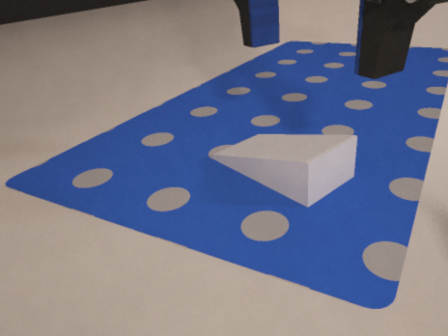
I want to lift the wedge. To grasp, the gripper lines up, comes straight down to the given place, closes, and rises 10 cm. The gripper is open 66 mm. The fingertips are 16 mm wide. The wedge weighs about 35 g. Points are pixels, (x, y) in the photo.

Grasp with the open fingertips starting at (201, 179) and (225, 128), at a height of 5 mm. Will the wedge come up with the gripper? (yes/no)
no
